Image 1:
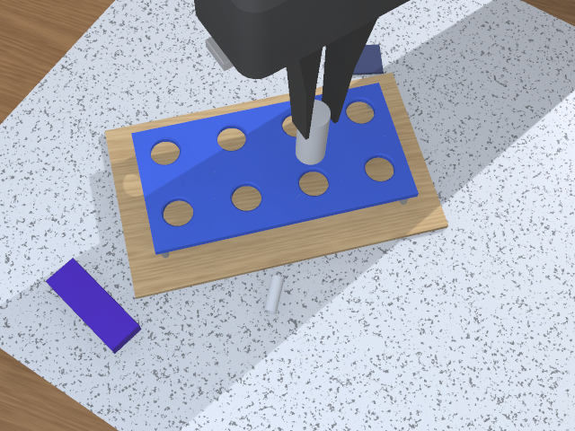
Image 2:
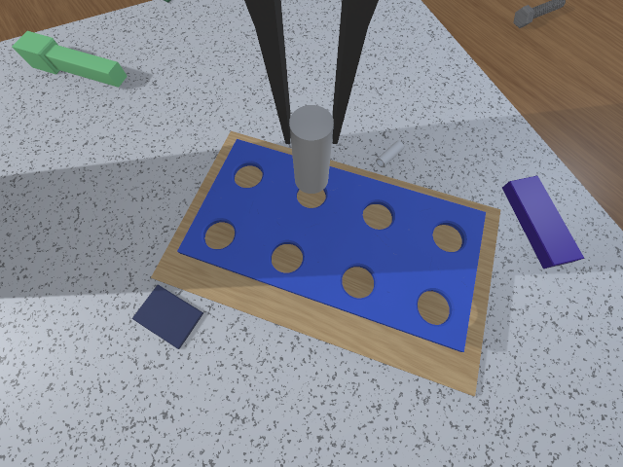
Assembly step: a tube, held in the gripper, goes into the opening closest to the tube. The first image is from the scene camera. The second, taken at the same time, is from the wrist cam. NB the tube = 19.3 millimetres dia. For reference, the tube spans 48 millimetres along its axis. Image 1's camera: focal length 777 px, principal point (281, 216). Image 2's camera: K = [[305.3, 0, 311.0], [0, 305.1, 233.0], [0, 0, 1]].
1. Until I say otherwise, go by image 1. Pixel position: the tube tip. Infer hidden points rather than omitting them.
(310, 152)

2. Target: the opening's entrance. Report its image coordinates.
(314, 181)

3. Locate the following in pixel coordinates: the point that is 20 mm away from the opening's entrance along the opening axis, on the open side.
(315, 168)

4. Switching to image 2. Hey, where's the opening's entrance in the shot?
(311, 193)

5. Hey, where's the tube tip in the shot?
(311, 179)

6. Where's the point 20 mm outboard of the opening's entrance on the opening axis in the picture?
(311, 178)

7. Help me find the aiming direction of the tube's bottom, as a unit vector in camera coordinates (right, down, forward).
[0.00, 0.36, 0.93]

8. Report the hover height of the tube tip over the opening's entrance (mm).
30.5 mm

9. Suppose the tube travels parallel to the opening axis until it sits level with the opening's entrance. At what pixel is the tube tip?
(311, 203)

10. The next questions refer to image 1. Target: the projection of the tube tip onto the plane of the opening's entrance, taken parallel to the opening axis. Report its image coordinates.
(307, 173)

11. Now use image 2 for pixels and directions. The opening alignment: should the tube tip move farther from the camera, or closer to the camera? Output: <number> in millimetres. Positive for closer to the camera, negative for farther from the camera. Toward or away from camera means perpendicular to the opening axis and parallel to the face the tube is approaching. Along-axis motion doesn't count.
-7.3

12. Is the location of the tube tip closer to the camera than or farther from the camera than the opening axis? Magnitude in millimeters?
closer, 7.3 mm
